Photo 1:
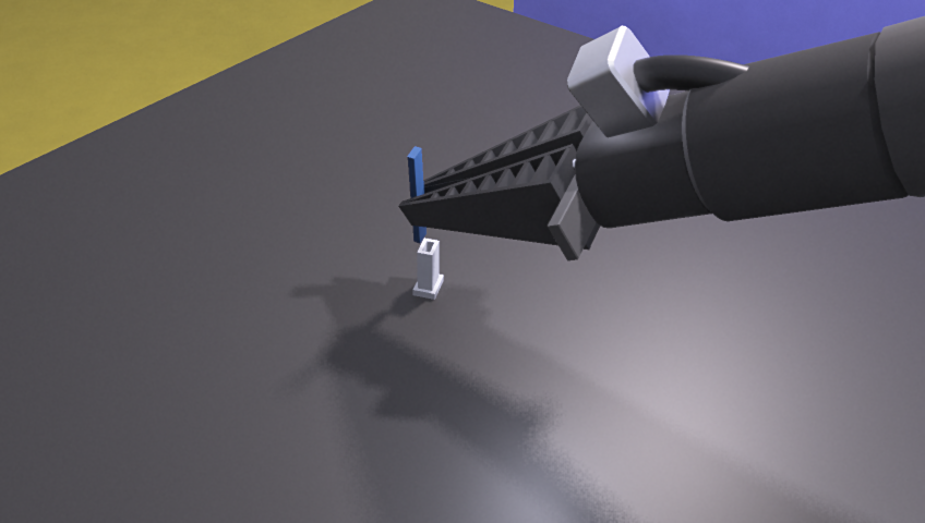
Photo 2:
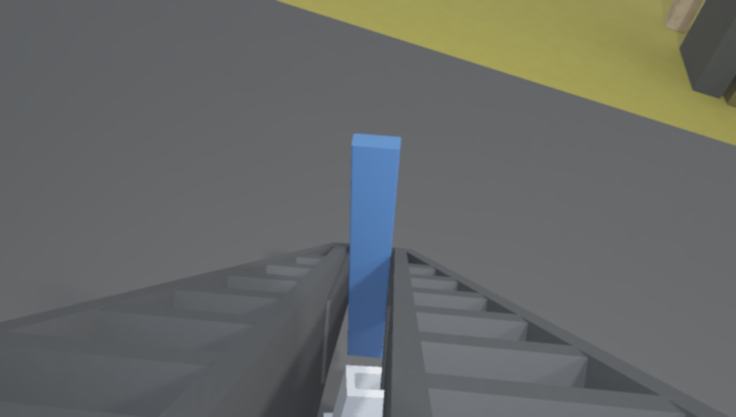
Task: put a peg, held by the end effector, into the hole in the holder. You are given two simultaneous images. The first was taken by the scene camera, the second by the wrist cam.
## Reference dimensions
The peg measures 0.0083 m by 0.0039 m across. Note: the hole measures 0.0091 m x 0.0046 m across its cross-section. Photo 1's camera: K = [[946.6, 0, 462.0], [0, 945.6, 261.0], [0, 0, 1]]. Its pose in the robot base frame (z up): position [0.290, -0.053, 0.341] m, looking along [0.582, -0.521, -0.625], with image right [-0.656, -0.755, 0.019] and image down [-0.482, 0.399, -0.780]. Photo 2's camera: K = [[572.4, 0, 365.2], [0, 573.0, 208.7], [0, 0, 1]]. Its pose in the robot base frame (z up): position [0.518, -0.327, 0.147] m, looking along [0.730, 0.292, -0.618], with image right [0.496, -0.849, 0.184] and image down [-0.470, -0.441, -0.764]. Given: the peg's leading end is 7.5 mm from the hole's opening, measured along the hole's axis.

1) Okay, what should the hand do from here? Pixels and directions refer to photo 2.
Swing the peg's tail end 8° to the right and 3° away from the viewer, pivoting on its tip. Turn it 9° anticlockwise, as seen from its tail end. Move the peg 4.0 mm to the right and 2.4 mm toward the viewer. Then guide it straight in.

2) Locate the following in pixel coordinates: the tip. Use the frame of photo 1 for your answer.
x=420, y=237

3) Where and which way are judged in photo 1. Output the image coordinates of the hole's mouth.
x=428, y=246

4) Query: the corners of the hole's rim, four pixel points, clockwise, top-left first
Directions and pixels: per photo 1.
x=426, y=240, x=434, y=242, x=429, y=252, x=421, y=250

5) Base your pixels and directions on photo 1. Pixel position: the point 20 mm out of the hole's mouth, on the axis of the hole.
x=428, y=216

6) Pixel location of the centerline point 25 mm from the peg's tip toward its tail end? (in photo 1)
x=417, y=203

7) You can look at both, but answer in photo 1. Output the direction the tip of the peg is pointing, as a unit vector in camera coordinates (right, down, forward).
[0.01, 0.68, 0.73]

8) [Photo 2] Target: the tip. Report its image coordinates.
x=365, y=350

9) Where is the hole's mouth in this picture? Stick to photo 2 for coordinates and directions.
x=372, y=381

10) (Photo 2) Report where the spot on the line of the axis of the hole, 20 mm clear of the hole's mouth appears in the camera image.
x=390, y=329

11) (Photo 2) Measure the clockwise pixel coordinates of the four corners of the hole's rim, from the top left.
x=354, y=372, x=390, y=374, x=391, y=391, x=355, y=389

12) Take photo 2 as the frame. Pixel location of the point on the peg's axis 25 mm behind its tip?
x=369, y=277

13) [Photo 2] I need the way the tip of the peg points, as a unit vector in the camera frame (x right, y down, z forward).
[-0.03, 0.77, 0.64]

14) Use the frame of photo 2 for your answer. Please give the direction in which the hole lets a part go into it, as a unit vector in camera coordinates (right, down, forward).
[-0.18, 0.76, 0.62]

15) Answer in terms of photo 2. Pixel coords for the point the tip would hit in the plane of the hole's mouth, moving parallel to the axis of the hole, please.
x=359, y=368

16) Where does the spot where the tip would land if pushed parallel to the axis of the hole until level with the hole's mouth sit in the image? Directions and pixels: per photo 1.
x=420, y=248

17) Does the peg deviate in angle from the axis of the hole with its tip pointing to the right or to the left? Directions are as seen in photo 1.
Right

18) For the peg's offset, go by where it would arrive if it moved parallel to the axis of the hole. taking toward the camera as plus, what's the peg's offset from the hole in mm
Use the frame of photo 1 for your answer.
+1.9 mm

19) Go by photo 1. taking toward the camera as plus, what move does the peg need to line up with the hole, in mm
-1.9 mm
